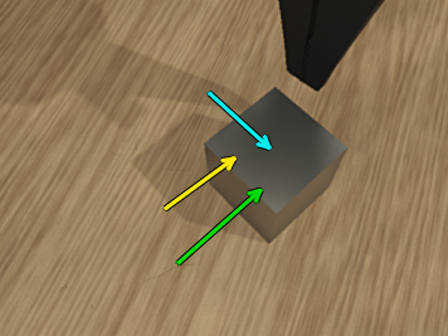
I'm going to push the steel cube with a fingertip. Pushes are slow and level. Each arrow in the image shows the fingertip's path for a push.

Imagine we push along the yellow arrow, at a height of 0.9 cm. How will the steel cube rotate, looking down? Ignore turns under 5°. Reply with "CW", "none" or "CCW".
CW
